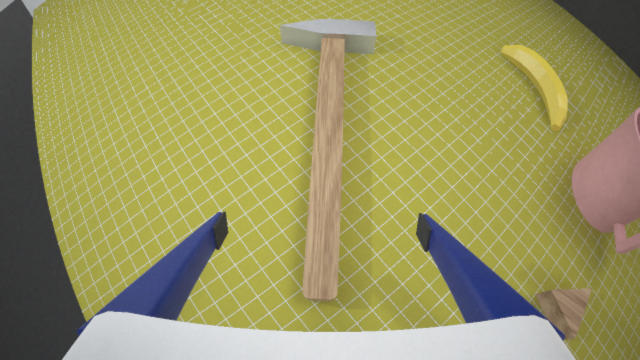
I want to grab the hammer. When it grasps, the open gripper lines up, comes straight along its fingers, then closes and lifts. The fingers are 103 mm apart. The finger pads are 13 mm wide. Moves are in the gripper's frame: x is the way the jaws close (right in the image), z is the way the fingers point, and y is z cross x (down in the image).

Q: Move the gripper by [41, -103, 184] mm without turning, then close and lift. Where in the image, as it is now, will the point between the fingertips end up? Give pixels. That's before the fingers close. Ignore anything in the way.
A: [363, 47]

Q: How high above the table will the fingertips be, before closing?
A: 14 mm

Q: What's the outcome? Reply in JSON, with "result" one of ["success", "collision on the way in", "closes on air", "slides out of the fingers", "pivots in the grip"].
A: {"result": "success"}

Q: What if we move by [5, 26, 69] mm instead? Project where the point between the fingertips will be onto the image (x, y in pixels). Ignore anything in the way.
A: [328, 212]

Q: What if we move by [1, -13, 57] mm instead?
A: [324, 167]

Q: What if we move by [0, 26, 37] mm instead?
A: [322, 233]
